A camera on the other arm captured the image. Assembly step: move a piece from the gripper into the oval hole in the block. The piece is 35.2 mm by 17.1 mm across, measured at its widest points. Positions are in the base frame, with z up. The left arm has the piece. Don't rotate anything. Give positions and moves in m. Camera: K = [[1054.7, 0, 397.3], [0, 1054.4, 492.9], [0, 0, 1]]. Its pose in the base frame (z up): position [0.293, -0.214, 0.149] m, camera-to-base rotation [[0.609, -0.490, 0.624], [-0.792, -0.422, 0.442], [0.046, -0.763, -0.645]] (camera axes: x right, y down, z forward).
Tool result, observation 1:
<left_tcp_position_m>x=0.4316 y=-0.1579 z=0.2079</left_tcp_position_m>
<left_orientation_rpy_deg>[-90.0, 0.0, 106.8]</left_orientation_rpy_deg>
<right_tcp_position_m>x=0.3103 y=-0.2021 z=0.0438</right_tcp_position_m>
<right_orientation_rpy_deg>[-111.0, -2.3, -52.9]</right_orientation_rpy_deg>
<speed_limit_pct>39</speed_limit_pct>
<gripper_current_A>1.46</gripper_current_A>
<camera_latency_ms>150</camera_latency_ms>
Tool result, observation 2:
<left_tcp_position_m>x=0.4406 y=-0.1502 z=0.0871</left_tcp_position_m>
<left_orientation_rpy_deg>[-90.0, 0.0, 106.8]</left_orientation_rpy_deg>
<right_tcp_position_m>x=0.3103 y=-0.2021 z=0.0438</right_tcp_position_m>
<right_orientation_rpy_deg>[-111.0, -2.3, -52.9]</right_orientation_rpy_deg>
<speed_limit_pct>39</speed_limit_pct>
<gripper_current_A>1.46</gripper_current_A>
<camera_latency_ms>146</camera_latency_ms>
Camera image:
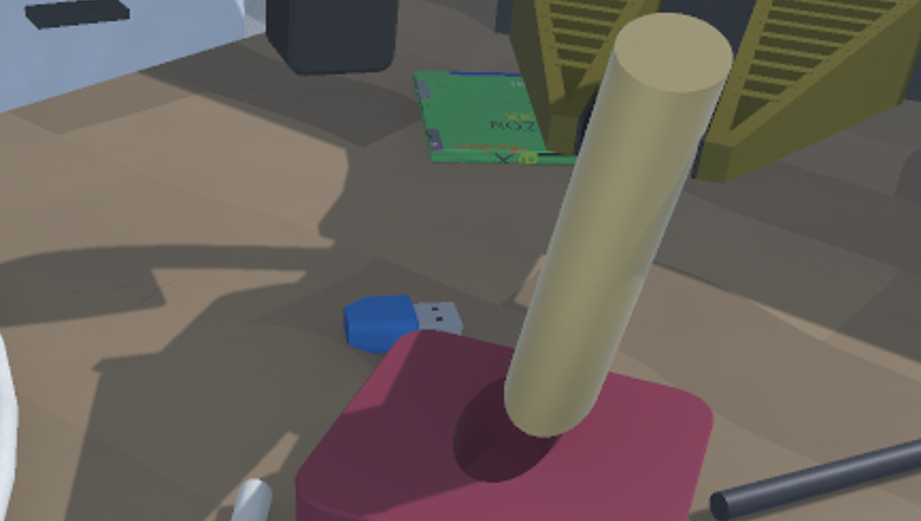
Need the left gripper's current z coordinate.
0.0871 m
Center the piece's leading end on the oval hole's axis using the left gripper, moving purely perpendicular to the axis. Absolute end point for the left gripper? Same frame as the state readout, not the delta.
x=0.4325 y=-0.1466 z=0.0871
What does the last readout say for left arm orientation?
[-90.0, 0.0, 106.8]
